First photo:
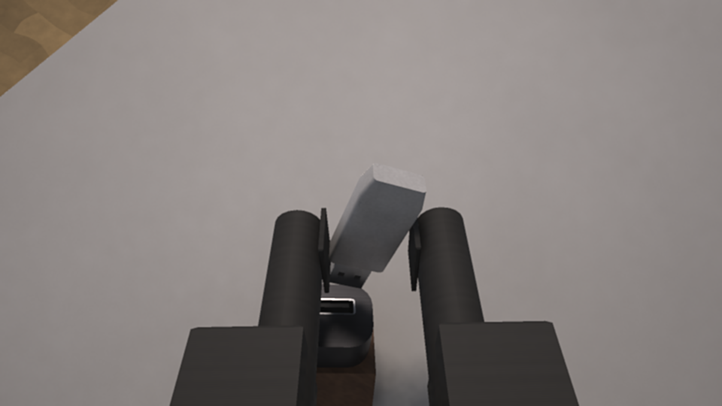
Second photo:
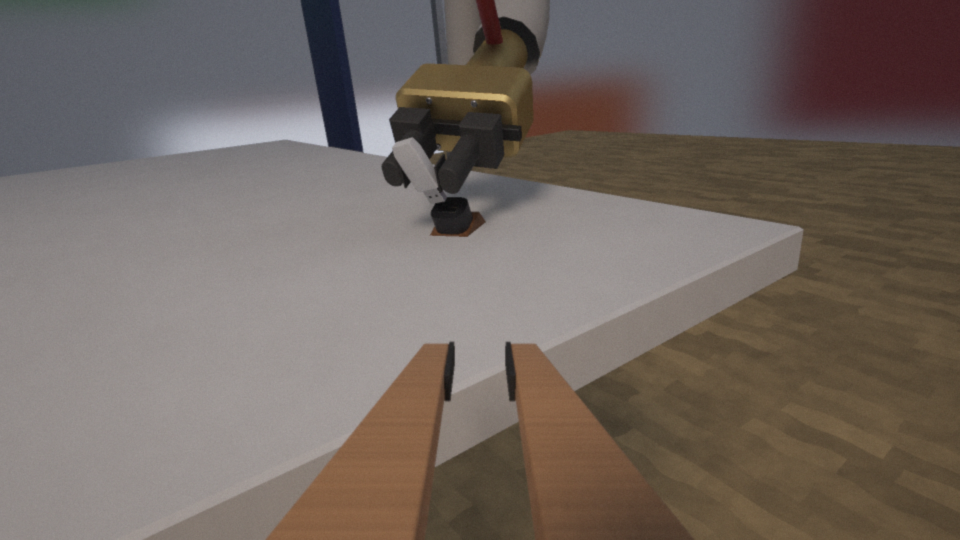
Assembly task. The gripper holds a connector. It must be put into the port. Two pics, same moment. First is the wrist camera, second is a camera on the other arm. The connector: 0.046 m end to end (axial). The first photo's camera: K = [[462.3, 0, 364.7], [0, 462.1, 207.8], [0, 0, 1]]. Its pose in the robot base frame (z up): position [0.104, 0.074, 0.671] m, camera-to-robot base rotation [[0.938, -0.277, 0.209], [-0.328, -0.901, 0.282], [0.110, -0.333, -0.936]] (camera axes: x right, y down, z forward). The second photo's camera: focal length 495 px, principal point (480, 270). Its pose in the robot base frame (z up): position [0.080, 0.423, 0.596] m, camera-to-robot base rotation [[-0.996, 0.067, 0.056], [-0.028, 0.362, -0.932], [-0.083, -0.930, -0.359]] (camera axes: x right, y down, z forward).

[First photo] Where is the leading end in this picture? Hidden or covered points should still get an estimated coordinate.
(343, 280)
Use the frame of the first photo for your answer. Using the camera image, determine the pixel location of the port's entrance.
(334, 306)
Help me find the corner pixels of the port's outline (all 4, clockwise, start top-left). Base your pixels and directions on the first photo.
(316, 299), (353, 300), (353, 313), (315, 312)
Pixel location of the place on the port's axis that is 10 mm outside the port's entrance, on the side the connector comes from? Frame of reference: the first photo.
(336, 289)
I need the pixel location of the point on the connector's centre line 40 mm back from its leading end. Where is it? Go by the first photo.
(390, 194)
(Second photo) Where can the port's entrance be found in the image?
(447, 210)
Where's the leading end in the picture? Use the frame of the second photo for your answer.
(439, 200)
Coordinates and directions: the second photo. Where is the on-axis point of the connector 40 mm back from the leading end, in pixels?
(407, 151)
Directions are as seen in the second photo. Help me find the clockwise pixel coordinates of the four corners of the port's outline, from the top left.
(440, 207), (457, 207), (454, 212), (438, 212)
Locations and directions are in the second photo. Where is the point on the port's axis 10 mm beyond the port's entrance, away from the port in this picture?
(443, 198)
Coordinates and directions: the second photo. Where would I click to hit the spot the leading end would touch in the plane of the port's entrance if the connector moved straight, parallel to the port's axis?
(443, 213)
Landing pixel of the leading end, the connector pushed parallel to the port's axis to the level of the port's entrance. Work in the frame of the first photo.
(341, 298)
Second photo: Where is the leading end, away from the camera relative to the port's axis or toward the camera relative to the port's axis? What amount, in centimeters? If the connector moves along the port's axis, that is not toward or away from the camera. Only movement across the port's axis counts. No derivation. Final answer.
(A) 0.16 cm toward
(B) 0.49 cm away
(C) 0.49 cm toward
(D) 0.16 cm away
A
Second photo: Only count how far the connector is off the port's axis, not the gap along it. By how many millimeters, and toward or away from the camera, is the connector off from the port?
1.6 mm toward the camera.
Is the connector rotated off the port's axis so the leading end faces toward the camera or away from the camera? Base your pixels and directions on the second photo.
toward
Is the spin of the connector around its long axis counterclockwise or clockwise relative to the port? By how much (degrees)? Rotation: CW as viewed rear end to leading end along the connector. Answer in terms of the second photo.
clockwise, 1.7°
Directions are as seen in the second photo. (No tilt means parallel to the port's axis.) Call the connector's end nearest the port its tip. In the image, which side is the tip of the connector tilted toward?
Right
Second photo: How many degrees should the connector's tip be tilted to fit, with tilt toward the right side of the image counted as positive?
-12.0°
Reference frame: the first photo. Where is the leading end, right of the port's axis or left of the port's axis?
right
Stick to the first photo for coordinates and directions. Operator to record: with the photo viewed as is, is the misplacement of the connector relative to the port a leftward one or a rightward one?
Rightward
